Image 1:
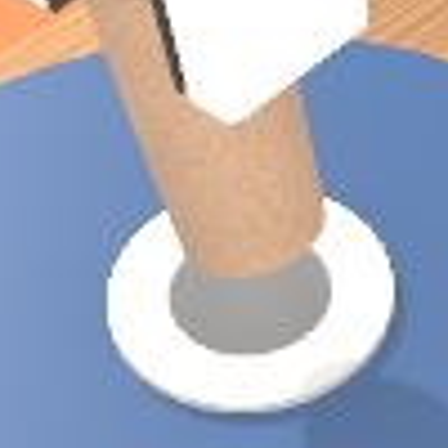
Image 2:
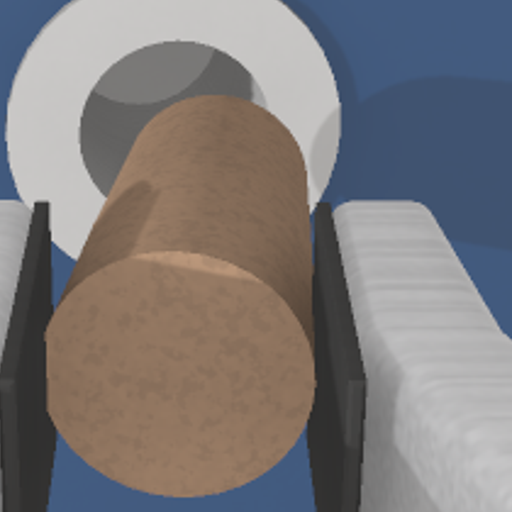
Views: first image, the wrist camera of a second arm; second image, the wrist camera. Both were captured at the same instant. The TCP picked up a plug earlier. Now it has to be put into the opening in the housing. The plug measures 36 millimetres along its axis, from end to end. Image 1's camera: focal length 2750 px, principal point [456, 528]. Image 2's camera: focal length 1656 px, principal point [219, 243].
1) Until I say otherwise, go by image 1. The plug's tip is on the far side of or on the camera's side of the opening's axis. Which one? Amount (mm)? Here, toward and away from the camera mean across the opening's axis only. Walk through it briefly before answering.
Image 1: leading end at [253, 226], opening at [250, 292]
Image 2: leading end at [216, 181], opening at [175, 134]
Let g be the gap along the axis, d the offset away from image 1's camera, and s the offset to the right in image 1
s ≈ 1.3 mm
In image 1 it looks 6.7 mm out along the axis: 0.65 g + 0.76 d = 6.7
In image 2 it looks 5.0 mm out along the axis: 0.35 g - 0.77 d - 0.54 s = 5.0
Solving: g = 12.4 mm, d = -1.8 mm
Answer: Camera's side, 1.8 mm

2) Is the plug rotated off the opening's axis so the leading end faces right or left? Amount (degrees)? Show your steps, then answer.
Leading end at [253, 226]
10 mm back along its center line: [230, 153]
If it were straight, that would be at [244, 161]
The difference has a component of 12.7 px left
At about 9.78 px/mm, that's 12.7 / 9.78 = 1.3 mm
Its back end leans asin(1.3 / 10) = 7° that way, so its leading end points right
Answer: Right, 7°

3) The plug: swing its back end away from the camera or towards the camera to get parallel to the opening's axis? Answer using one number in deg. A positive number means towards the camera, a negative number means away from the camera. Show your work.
Leading end at [253, 226]
10 mm back along its center line: [230, 153]
If it were straight, that would be at [244, 161]
The difference has a component of 11.6 px away from the camera
At about 7.19 px/mm, that's 11.6 / 7.19 = 1.6 mm
Its back end leans asin(1.6 / 10) = 9° that way, so its leading end points towards the camera
Answer: 9
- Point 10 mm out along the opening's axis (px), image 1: [241, 231]
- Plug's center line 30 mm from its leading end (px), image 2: [185, 335]
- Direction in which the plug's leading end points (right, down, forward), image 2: [0.07, -0.40, 0.92]
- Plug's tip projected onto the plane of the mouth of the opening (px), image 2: [198, 133]
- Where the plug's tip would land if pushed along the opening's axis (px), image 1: [263, 302]
